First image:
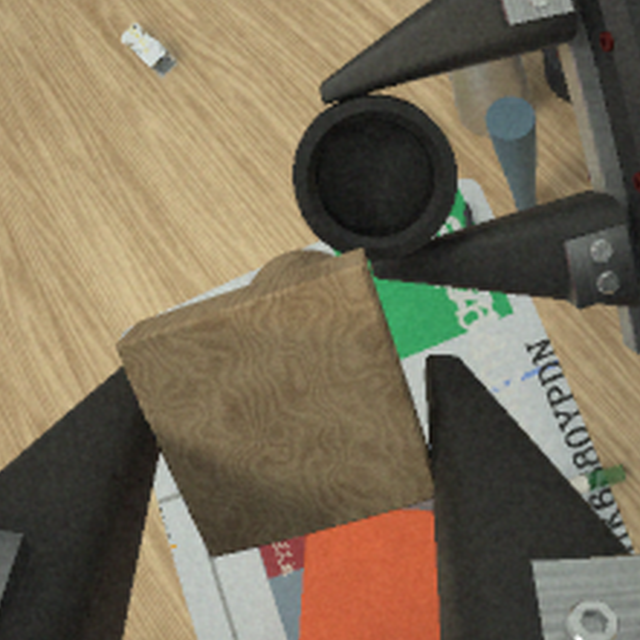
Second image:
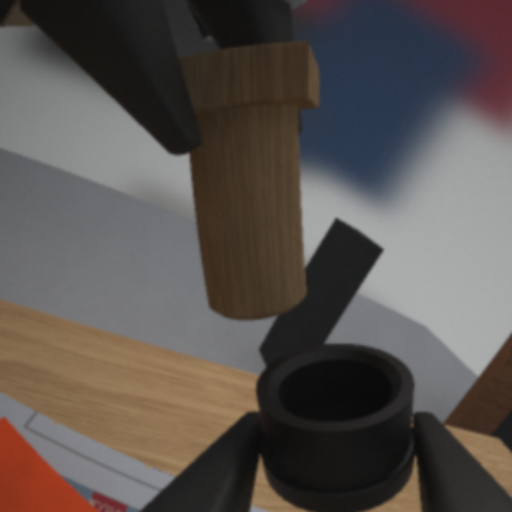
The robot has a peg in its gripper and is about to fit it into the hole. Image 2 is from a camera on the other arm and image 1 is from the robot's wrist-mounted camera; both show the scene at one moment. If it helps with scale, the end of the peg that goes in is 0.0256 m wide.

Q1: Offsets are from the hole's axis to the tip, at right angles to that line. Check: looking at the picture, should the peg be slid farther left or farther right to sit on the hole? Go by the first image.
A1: Farther right
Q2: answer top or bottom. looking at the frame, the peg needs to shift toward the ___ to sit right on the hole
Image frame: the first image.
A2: top
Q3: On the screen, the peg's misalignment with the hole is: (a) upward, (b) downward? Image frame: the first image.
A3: (b) downward
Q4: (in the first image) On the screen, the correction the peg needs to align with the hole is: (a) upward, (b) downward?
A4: (a) upward
